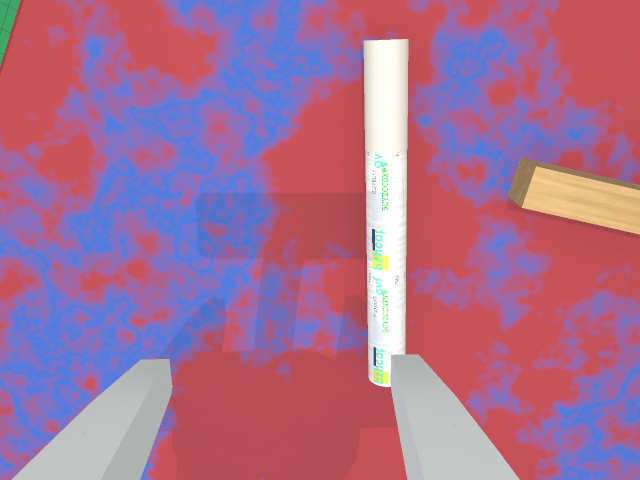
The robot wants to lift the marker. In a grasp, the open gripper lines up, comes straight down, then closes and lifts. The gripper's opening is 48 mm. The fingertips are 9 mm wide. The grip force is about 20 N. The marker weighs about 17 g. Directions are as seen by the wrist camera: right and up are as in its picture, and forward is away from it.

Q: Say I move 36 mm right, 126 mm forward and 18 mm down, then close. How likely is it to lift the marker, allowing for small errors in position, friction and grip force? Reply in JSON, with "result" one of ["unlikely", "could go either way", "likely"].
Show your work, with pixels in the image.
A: Open fingertips: [329, 349] and [440, 347]
Their height above the table: 9 mm
Way in: clear.
The fingers overlap it by 7 mm from their tips.
Width at the pads: 15 mm
Once gripped, the pads press on it about 5° from head-on.
Weight: about 17 g
Center of mass: [386, 223], 56 mm horizontally from the middle of where it's gripped
The pads can hold that.
Answer: {"result": "likely"}

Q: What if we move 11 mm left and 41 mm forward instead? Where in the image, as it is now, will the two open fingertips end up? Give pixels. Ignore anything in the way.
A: [168, 340] and [335, 336]

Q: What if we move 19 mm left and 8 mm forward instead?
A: [96, 364] and [303, 360]

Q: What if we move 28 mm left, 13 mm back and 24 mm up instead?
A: [11, 267] and [255, 262]

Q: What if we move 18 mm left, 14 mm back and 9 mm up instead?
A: [60, 341] and [307, 336]
